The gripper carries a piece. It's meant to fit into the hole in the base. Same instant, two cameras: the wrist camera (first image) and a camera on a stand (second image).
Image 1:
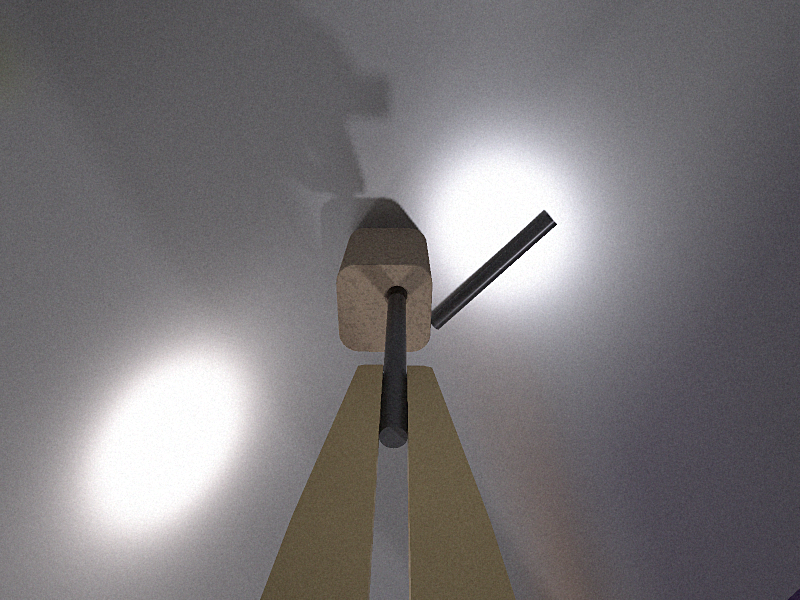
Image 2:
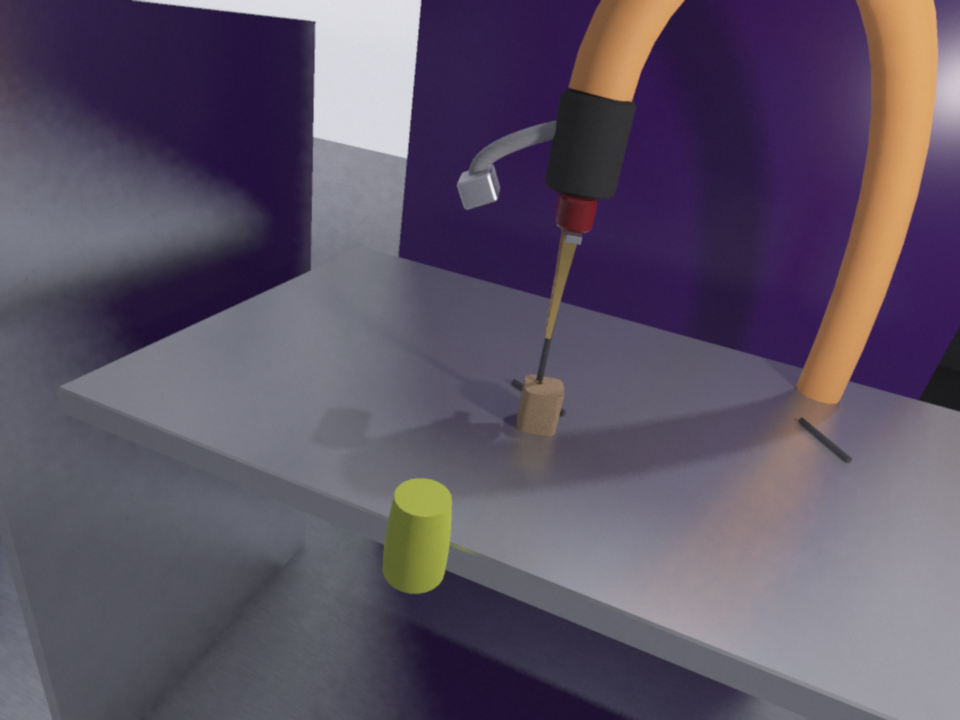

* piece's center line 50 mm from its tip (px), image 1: (394, 376)
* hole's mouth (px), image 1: (396, 296)
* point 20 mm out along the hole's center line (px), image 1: (396, 320)
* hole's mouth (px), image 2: (538, 382)
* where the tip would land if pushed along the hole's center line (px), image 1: (396, 297)

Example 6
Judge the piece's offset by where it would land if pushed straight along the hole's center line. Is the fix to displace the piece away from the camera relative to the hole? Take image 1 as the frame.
No

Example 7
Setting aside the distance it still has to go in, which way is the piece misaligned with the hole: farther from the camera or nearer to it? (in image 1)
Farther
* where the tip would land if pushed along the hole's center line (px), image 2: (538, 382)

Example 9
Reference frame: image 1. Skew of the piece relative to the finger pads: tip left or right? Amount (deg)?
0.0°
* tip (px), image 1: (396, 301)
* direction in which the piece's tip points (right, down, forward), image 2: [-0.14, 0.87, 0.46]
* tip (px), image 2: (539, 379)
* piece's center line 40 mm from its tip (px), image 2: (547, 344)

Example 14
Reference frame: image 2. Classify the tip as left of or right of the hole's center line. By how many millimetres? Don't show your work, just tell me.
right, 0.7 mm
